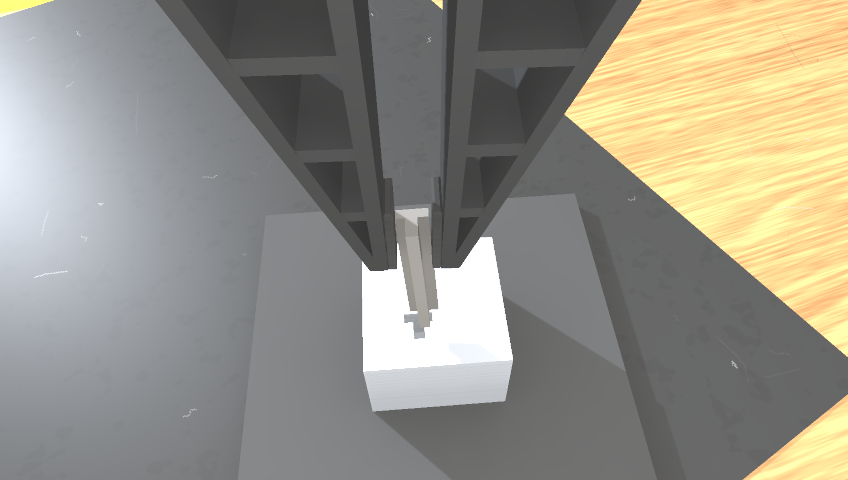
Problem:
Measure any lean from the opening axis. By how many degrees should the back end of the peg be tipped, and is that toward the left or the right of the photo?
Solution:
2.7°, toward the right.
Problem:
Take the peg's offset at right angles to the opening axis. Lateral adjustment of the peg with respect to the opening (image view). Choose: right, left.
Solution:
Left
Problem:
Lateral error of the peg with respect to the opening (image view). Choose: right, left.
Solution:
Right
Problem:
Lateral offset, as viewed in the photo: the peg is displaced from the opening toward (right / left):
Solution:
Right
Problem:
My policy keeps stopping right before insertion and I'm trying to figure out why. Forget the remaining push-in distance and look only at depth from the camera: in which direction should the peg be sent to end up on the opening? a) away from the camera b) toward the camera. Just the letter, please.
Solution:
a
